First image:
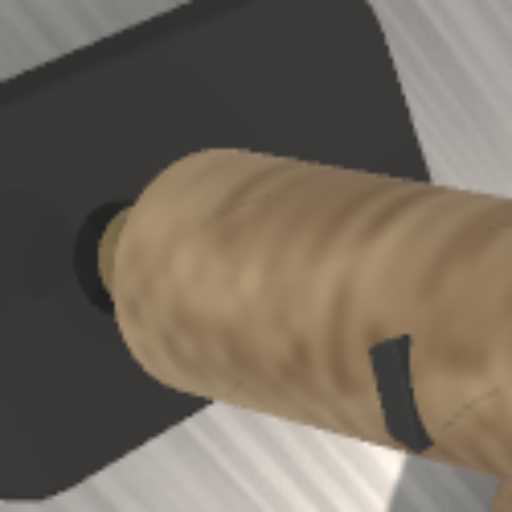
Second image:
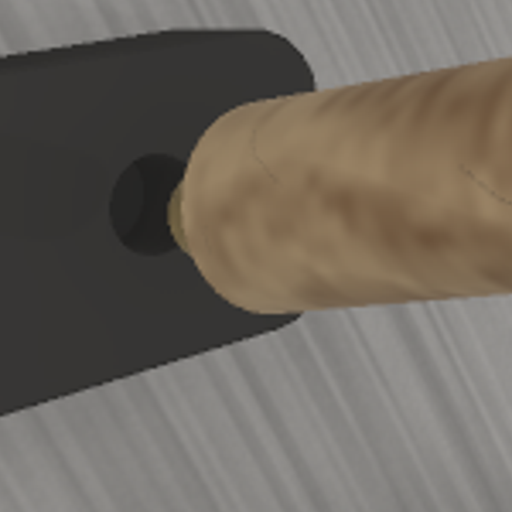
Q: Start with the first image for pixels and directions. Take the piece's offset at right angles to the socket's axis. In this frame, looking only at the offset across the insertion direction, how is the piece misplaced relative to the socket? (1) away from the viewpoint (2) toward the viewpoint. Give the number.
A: 2
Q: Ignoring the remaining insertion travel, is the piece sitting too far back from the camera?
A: No.
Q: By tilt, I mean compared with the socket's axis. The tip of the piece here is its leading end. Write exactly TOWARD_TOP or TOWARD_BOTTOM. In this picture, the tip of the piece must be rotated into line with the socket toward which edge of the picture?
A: TOWARD_BOTTOM
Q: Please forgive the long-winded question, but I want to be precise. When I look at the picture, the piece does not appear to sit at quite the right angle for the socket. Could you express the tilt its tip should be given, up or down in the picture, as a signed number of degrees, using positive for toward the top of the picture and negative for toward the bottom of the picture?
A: -9°
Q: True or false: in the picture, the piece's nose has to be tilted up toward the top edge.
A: False
